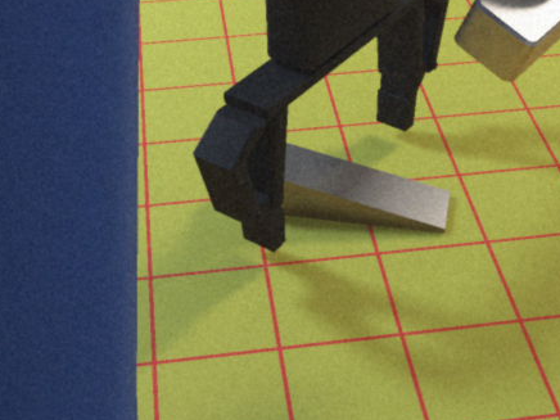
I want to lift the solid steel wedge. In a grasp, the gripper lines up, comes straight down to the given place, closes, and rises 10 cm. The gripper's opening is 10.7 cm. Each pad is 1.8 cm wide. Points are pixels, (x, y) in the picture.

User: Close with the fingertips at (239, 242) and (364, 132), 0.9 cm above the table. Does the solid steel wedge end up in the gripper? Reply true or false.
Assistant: true
